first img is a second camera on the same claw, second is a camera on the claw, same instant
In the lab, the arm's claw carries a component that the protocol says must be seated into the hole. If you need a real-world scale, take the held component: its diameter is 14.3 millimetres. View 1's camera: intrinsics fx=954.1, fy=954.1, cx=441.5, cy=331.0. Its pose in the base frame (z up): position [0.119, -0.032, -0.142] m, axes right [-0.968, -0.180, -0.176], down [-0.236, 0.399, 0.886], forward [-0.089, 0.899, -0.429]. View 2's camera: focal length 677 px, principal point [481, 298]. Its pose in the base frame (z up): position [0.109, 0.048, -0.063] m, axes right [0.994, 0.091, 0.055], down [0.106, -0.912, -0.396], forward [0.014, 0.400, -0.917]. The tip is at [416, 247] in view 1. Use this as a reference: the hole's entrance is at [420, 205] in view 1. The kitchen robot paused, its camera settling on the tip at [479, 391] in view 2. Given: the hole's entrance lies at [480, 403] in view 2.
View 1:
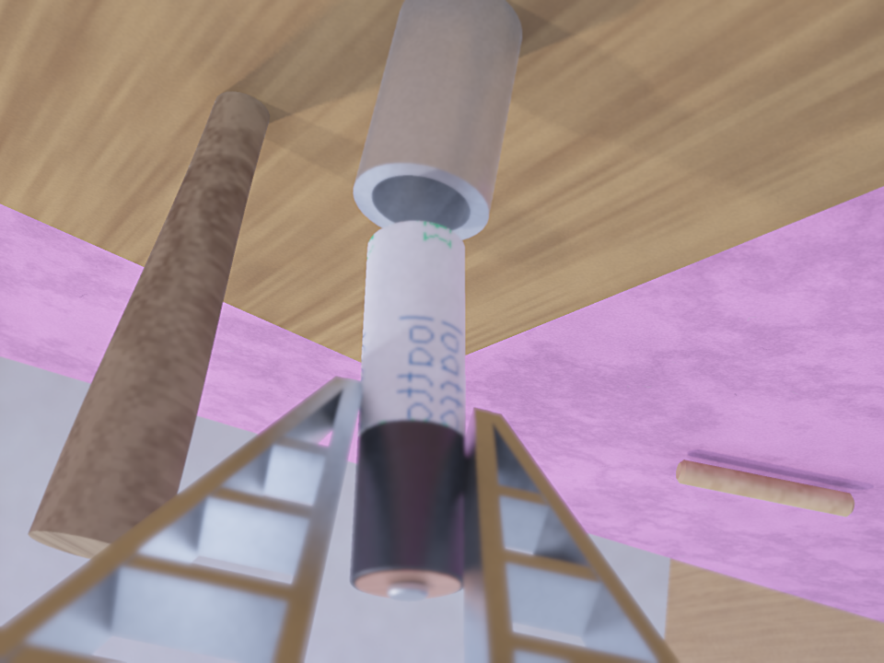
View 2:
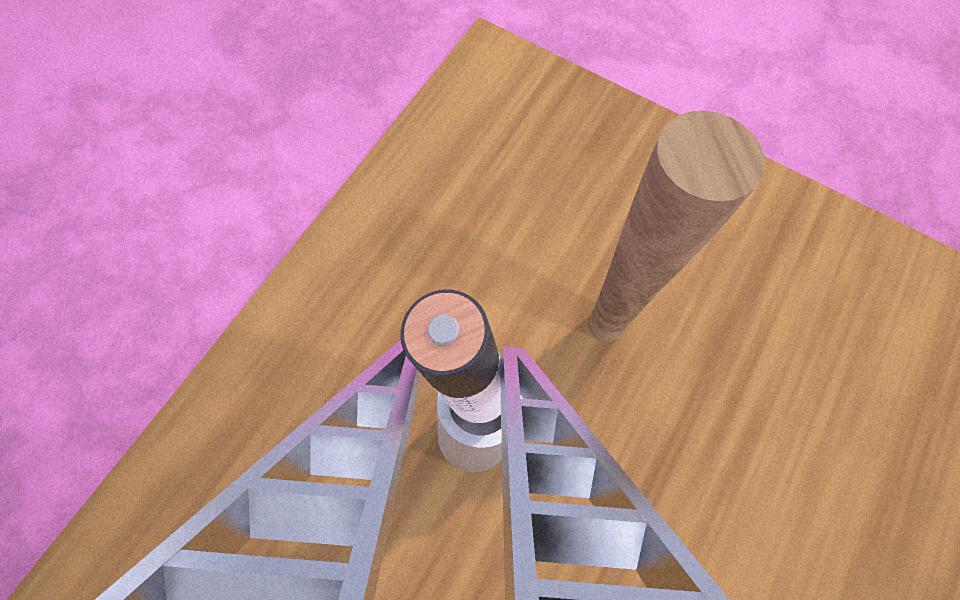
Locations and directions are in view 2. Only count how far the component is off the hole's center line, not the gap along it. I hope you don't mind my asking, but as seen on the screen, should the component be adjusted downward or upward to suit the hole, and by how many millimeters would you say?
Downward, 0.9 mm

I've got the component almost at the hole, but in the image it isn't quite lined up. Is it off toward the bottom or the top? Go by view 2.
top

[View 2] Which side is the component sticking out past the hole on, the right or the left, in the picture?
left

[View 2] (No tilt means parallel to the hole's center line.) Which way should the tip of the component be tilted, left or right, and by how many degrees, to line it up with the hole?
Left, 9 degrees

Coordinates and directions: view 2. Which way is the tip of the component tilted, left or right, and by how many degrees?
Right, 9 degrees

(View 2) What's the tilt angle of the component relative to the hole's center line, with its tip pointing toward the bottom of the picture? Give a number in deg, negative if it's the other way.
-4

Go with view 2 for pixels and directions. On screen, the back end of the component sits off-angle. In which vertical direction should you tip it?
Up
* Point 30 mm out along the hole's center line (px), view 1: [380, 387]
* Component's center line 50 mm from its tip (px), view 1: [408, 585]
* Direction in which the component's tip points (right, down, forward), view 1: [0.01, -0.87, 0.49]
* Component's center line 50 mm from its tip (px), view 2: [444, 331]
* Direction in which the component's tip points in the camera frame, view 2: [0.11, 0.32, 0.94]
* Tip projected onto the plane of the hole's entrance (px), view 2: [477, 399]
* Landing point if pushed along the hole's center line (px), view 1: [424, 209]

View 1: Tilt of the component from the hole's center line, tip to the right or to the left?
Left
